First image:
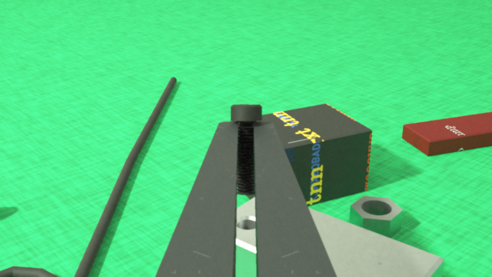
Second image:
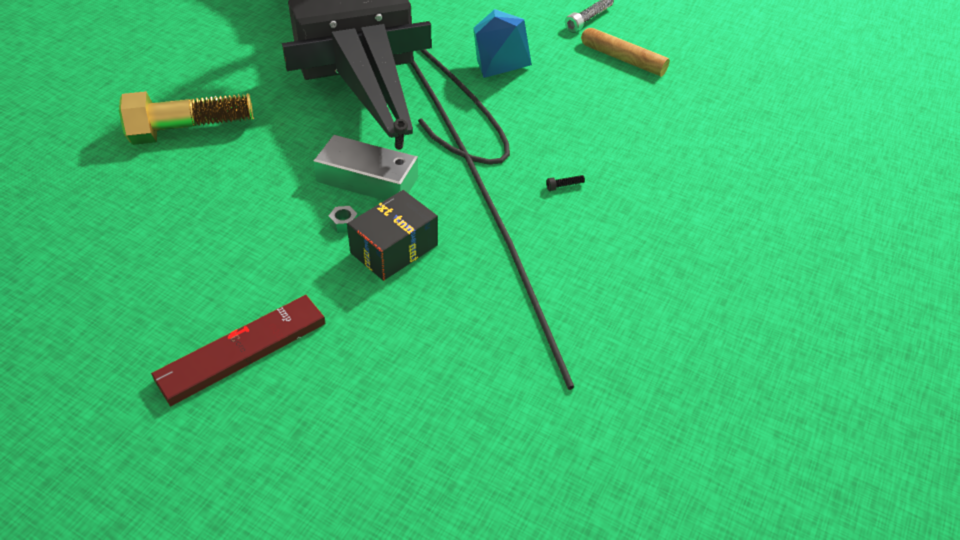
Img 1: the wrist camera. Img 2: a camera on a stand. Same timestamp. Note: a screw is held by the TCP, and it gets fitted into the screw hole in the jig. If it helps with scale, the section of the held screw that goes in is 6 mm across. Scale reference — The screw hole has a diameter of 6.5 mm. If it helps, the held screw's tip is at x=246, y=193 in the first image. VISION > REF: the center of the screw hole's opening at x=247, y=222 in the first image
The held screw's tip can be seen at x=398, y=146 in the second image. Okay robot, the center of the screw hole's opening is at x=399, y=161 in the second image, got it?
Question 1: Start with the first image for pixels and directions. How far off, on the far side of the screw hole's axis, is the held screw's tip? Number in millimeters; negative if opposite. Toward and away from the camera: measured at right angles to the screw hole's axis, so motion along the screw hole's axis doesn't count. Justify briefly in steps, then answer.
The first image: tip at x=246, y=193, screw hole at x=247, y=222
The second image: tip at x=398, y=146, screw hole at x=399, y=161
Let g be the gap along the axis, d the offset away from the first image's camera, and s the offset to the right in the first image
s ≈ -0.5 mm
In the first image it looks 8.5 mm out along the axis: 0.85 g + 0.53 d = 8.5
In the second image it looks 9.8 mm out along the axis: 0.77 g - 0.63 d - 0.15 s = 9.8
Solving: g = 11.1 mm, d = -1.8 mm
Final answer: -1.8
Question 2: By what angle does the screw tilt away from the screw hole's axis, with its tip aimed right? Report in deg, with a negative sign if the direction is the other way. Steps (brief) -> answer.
Tip at x=246, y=193
20 mm back along its center line: x=246, y=126
If it were straight, that would be at x=245, y=131
The difference has a component of 0.4 px right
At about 3.46 px/mm, that's 0.4 / 3.46 = 0.1 mm
Its top leans asin(0.1 / 20) = 0° that way
Final answer: 0
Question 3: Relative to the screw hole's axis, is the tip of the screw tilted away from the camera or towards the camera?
towards
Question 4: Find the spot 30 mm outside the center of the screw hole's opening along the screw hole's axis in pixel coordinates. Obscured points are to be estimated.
x=247, y=133
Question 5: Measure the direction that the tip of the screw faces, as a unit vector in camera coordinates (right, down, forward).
[0.00, 1.00, 0.08]
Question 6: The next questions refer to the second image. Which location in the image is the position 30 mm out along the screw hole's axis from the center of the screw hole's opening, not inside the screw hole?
x=397, y=125
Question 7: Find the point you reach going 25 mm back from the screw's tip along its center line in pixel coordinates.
x=400, y=125
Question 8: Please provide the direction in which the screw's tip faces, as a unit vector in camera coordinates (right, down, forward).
[-0.14, 0.40, 0.91]
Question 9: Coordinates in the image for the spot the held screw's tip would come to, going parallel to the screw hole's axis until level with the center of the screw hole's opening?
x=399, y=159
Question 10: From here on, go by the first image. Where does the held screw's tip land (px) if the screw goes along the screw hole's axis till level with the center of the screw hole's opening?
x=246, y=226
